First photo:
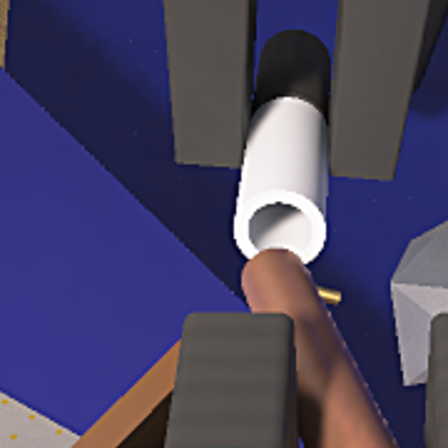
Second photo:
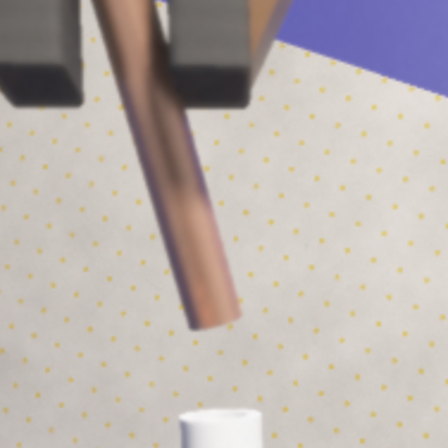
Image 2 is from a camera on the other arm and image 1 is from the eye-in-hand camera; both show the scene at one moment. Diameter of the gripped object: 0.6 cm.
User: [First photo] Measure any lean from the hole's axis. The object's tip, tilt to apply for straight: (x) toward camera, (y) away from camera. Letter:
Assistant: x

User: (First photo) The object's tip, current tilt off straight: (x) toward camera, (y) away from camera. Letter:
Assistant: y

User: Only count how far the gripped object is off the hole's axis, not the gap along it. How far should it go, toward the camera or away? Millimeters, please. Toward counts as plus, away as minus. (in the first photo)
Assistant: -1 mm

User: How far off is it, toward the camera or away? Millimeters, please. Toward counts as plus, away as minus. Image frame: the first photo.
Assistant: +1 mm

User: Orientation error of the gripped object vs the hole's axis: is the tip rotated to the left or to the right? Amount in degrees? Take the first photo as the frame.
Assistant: Left, 12 degrees

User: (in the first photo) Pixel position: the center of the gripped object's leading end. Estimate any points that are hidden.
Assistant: (274, 278)

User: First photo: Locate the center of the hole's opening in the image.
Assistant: (279, 231)

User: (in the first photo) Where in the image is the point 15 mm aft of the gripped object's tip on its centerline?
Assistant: (308, 353)

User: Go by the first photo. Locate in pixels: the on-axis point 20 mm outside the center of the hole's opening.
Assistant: (268, 353)

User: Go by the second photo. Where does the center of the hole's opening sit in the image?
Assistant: (220, 415)

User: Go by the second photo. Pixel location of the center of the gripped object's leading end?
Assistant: (215, 321)

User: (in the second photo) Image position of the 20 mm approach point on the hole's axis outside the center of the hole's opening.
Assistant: (213, 230)

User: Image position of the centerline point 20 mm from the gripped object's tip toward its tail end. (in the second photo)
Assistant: (161, 132)

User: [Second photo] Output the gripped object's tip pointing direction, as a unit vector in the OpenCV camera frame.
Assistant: [0.23, 0.92, 0.32]

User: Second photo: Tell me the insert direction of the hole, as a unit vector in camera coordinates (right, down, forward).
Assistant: [0.02, 0.99, 0.15]

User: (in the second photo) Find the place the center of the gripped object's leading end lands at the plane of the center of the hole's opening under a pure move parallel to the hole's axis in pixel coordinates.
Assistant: (219, 416)

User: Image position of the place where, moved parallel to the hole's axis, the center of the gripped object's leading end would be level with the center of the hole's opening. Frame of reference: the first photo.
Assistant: (280, 220)
